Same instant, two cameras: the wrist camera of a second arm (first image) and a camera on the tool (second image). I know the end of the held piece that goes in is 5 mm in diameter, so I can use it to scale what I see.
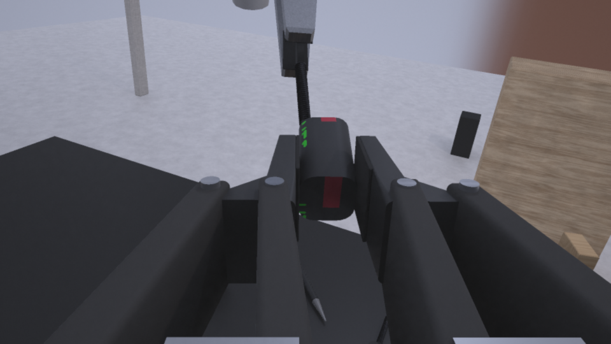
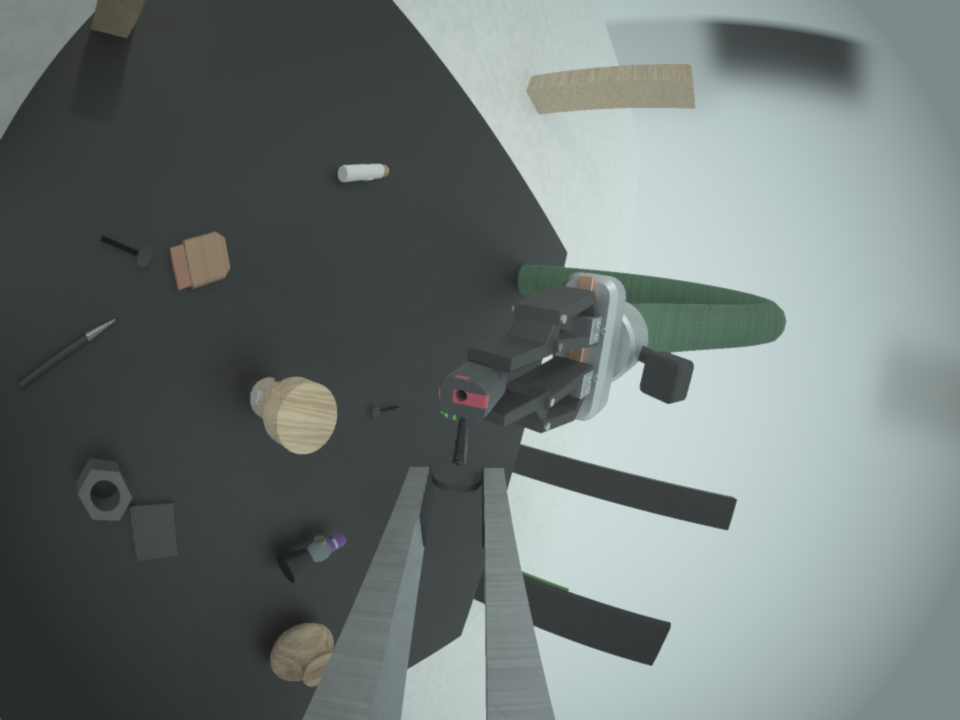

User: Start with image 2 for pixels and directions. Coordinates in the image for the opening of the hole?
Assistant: [460, 396]
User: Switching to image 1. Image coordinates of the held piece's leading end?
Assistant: [305, 124]
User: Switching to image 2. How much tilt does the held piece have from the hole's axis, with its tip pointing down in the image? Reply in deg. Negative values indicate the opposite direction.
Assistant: -5
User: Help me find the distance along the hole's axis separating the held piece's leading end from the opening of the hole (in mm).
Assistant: 4.3
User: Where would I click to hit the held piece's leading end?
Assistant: [464, 422]
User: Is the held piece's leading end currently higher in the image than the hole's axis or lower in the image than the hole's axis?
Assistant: lower
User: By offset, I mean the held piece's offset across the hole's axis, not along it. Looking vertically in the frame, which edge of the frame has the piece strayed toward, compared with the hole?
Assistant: The bottom edge
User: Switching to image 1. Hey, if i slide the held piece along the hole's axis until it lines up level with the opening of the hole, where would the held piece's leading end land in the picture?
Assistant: [305, 131]
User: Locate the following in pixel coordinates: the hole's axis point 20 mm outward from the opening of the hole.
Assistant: [325, 111]
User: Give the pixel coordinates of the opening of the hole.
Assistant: [328, 139]
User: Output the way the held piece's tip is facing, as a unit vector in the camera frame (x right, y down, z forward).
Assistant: [0.07, 0.86, -0.51]
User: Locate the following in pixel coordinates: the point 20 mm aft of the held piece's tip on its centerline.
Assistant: [302, 86]
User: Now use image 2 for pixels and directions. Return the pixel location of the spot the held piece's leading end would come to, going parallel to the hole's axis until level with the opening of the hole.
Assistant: [468, 418]
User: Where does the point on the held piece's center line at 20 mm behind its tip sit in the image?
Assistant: [461, 448]
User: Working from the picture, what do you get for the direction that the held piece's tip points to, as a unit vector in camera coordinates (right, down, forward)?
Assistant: [0.03, -0.33, 0.94]
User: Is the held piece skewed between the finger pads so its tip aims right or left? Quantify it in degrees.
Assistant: 2° right
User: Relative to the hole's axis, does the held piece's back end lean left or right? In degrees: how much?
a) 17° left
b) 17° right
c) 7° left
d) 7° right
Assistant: b
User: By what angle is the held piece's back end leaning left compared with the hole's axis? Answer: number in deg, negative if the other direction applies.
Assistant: -17
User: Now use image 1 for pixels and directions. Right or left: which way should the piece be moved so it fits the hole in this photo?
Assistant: right
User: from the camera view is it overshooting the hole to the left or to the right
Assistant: to the left
